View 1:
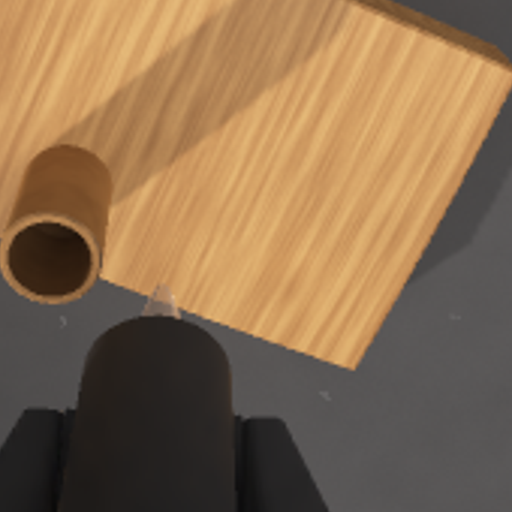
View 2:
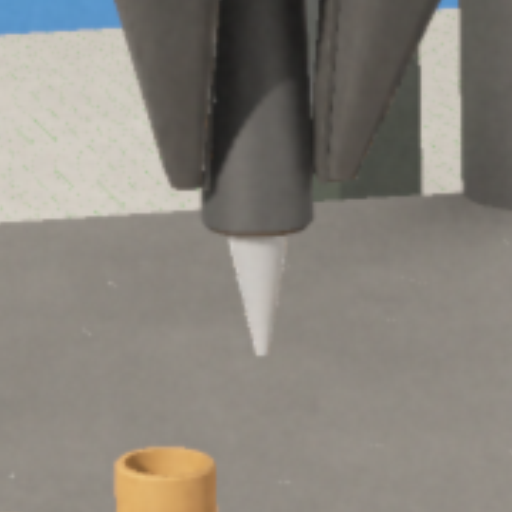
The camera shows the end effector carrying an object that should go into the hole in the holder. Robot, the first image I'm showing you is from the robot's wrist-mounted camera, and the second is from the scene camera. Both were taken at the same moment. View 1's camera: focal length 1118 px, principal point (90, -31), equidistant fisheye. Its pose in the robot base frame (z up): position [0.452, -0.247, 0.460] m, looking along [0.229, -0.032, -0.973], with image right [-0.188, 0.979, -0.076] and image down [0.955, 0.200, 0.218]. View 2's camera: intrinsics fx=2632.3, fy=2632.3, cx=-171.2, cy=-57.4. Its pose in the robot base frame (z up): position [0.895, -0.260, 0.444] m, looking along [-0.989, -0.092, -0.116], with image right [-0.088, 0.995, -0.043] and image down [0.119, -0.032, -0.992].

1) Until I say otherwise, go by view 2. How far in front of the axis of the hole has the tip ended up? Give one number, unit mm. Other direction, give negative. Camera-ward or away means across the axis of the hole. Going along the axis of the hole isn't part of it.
-7

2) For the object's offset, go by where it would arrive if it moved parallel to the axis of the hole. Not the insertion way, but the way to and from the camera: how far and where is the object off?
7 mm too far from the camera

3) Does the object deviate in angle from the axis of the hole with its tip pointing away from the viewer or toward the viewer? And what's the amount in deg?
0°

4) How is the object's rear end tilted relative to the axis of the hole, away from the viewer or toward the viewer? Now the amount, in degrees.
0°
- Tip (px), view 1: (162, 290)
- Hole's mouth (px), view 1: (49, 260)
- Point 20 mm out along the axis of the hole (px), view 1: (31, 334)
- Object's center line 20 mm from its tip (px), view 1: (156, 378)
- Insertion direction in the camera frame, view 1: [0.08, -0.22, 0.97]
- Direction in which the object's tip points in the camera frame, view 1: [0.09, -0.22, 0.97]
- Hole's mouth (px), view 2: (165, 462)
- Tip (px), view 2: (262, 353)
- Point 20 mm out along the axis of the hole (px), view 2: (161, 326)
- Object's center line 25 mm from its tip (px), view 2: (256, 184)
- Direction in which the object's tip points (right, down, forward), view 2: [0.05, 0.99, 0.12]
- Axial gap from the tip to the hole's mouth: 14 mm
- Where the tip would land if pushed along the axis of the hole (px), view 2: (264, 446)
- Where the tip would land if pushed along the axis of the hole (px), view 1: (164, 240)

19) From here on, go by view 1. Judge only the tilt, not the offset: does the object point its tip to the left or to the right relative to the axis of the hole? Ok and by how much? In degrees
1° right
